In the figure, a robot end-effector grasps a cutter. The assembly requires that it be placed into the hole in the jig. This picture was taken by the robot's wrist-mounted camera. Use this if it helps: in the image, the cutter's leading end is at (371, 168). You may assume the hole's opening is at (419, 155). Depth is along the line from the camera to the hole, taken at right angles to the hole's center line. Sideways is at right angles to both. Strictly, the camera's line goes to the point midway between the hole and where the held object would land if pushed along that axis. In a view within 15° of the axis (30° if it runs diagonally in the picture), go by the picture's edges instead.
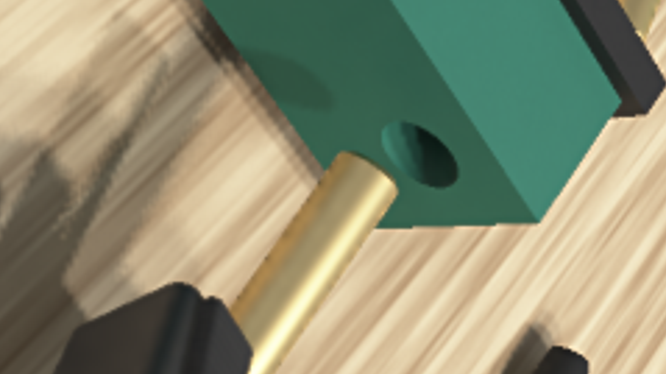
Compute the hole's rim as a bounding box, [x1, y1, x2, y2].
[381, 121, 458, 188]

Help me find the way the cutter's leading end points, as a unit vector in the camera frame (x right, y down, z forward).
[0.52, -0.75, 0.41]

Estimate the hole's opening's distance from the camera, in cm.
17.3 cm

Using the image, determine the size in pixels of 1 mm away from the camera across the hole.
5.2

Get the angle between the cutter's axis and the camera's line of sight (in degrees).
74

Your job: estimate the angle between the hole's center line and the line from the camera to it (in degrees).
58

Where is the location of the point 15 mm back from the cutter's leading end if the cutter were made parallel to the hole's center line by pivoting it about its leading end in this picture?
(285, 278)

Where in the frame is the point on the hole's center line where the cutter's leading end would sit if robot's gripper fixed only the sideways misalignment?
(380, 205)

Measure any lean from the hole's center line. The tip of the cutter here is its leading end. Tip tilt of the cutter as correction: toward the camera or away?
As correction, the tip should be tilted 15° away from the camera.

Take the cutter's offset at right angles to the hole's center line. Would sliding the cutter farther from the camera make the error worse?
No

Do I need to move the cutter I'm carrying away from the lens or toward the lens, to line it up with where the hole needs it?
I need to move it away from the lens.
